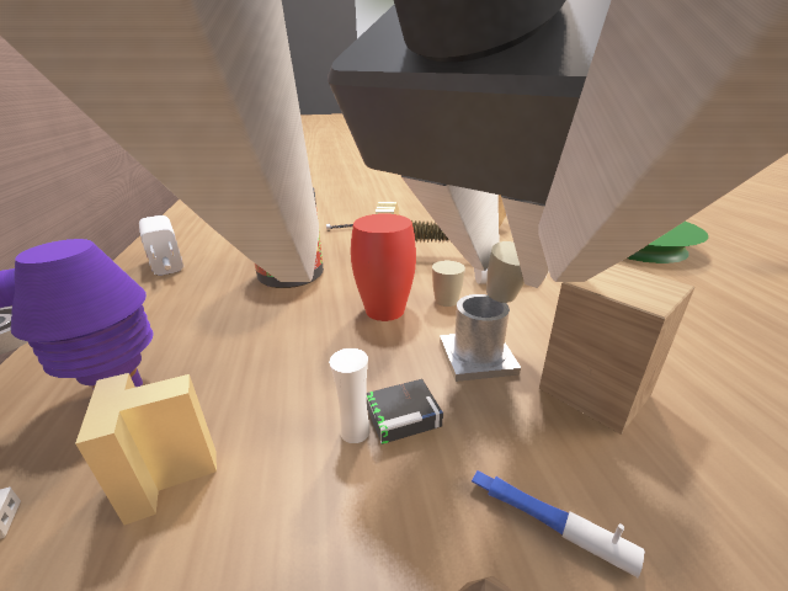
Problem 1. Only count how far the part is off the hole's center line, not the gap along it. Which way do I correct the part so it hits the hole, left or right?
left

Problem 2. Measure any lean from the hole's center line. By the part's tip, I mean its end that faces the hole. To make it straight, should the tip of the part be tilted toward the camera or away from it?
The tip should be tilted 8° toward the camera.

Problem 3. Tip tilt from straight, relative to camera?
8° away from the camera.

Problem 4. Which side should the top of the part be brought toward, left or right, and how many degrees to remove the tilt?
Left, 7°

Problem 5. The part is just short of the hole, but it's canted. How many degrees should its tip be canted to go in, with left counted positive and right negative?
-7°

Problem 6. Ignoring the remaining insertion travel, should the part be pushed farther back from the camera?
No.

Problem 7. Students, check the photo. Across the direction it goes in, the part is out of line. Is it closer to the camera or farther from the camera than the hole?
Farther

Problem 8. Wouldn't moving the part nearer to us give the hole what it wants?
Yes
